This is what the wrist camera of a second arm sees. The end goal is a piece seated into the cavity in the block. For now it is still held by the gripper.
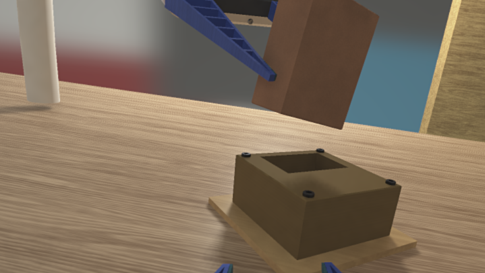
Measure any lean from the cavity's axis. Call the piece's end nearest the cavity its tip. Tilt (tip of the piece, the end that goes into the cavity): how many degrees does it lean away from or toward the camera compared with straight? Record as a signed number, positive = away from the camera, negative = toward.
-7°

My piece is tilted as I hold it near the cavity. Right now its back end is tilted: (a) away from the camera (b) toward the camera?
a

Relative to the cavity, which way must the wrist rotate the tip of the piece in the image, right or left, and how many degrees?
Right, 9 degrees

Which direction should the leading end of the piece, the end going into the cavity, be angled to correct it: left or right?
right

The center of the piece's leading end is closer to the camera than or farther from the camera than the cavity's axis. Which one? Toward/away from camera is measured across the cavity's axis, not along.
Closer

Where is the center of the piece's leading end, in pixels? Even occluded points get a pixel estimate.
x=296, y=116

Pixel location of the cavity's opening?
x=304, y=162

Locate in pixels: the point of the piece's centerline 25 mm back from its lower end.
x=307, y=80

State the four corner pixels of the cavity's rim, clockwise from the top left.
x=260, y=156, x=317, y=152, x=348, y=167, x=288, y=173

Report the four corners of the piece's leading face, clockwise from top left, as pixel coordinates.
x=252, y=103, x=309, y=118, x=340, y=129, x=280, y=114

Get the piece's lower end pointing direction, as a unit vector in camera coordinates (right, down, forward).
[-0.28, 0.93, 0.23]

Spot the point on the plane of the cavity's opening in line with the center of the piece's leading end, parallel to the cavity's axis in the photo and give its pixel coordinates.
x=290, y=163

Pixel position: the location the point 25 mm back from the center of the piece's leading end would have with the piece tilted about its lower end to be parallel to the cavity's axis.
x=301, y=79

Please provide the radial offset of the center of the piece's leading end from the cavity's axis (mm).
13.8
